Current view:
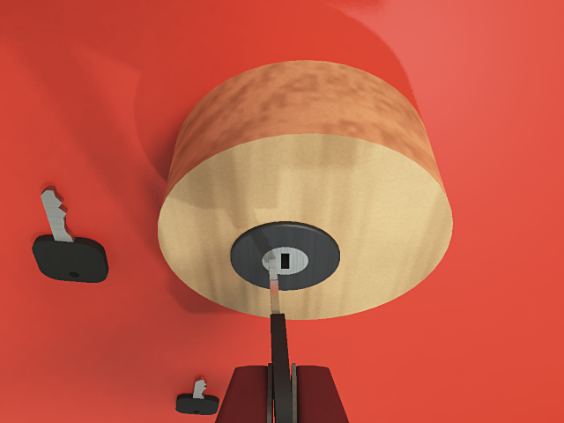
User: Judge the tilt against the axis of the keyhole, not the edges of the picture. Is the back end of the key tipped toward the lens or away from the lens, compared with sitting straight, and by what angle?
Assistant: Toward the lens, 12°
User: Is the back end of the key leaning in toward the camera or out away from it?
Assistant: toward
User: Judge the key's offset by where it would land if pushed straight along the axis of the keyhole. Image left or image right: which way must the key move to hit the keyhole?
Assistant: Image right
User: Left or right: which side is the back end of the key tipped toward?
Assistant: Right
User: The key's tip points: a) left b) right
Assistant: a
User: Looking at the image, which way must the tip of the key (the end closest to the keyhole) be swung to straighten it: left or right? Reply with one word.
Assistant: right
